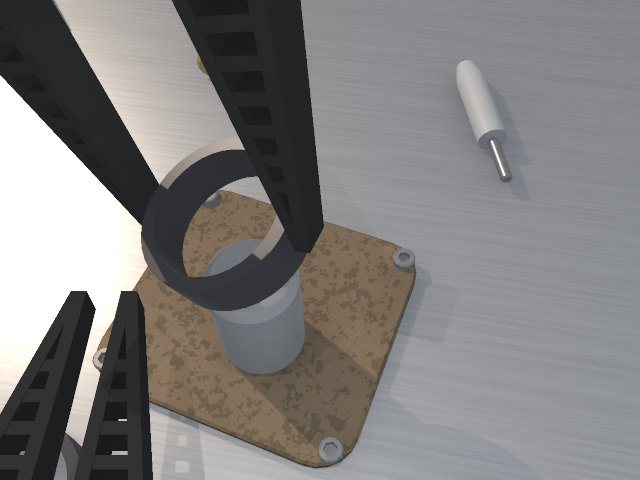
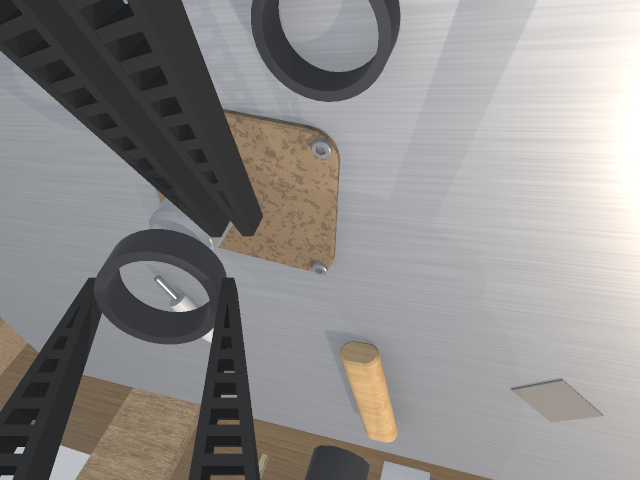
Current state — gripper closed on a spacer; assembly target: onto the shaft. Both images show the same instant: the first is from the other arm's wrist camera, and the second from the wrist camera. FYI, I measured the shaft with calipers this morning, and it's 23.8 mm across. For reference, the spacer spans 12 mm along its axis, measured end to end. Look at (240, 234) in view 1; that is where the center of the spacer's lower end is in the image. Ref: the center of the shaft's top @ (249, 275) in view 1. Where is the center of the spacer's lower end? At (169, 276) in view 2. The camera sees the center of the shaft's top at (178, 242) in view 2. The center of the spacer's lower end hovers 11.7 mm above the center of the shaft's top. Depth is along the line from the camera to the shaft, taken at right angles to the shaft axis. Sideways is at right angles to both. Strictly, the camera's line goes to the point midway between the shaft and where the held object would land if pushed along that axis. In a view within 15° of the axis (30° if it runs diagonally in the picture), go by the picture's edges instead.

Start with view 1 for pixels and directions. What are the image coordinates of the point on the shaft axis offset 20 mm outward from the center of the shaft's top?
(239, 229)
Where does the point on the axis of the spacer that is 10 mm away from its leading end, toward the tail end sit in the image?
(218, 214)
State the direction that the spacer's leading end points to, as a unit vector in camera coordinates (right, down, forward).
[0.37, 0.43, 0.82]
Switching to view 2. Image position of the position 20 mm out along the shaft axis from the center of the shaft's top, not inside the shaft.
(145, 288)
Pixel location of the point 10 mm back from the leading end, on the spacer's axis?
(160, 297)
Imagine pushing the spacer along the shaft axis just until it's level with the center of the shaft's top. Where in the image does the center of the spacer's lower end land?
(187, 250)
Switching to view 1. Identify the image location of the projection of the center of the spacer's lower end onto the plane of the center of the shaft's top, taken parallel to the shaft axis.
(246, 261)
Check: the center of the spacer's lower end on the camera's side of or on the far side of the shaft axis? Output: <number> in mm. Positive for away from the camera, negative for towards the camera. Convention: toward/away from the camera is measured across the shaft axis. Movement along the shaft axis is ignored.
4.2
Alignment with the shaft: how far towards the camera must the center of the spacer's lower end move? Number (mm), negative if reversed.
4.2
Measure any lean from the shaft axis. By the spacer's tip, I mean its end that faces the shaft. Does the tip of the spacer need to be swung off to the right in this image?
No.
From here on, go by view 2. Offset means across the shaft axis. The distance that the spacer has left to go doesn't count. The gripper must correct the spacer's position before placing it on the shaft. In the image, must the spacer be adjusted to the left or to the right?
To the left
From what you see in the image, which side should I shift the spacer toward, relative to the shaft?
The left
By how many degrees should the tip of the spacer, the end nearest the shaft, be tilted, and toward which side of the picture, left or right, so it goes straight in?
8° to the right
